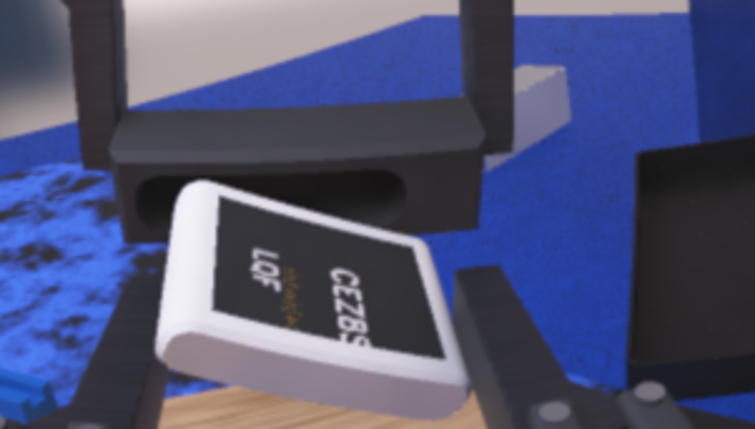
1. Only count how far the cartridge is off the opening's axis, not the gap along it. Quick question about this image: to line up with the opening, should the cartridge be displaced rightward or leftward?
It should be displaced leftward.
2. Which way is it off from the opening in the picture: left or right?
Right
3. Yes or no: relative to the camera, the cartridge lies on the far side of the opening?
Yes
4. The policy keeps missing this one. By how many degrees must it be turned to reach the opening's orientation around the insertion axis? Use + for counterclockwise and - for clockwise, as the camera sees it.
24°
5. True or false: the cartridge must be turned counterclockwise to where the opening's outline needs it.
True
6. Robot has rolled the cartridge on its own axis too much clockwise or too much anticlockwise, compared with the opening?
clockwise
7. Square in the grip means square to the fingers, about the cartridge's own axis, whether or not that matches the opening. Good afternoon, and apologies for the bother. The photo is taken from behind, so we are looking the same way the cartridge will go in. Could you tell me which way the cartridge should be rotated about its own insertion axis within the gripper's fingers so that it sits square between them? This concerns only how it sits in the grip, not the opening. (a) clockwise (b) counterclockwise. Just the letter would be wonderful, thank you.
b
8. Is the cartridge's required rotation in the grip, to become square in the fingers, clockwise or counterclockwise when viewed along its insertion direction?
Counterclockwise
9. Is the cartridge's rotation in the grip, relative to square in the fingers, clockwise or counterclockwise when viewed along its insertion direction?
Clockwise
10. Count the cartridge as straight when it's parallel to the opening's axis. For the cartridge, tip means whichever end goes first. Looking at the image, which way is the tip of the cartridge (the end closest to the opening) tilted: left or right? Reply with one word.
left
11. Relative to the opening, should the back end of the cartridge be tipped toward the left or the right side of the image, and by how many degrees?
Toward the left side, 2 degrees
